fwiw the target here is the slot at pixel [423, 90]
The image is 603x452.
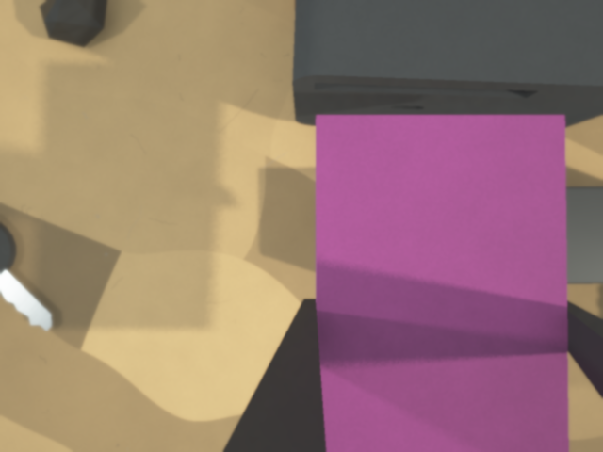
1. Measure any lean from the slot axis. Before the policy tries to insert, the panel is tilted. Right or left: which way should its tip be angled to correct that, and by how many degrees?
Right, 3 degrees
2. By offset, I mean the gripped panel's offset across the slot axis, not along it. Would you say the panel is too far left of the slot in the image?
No
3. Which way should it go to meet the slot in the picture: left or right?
Left
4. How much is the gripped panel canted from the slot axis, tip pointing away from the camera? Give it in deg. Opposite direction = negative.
1
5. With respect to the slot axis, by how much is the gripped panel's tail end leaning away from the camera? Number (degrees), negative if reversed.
-1
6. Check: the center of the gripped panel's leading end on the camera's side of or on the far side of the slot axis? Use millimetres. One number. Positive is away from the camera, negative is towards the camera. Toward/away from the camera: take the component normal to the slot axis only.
-10
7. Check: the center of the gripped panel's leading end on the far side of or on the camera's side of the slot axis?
camera's side
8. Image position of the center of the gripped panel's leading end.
(436, 117)
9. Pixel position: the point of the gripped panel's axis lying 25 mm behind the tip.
(437, 237)
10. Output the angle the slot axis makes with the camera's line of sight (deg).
73
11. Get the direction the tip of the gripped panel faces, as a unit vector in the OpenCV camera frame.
[0.00, -1.00, 0.02]
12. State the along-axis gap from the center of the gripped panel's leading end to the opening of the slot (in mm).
9
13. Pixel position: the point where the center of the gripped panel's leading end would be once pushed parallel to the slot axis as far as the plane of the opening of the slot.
(438, 75)
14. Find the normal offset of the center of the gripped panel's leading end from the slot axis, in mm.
10
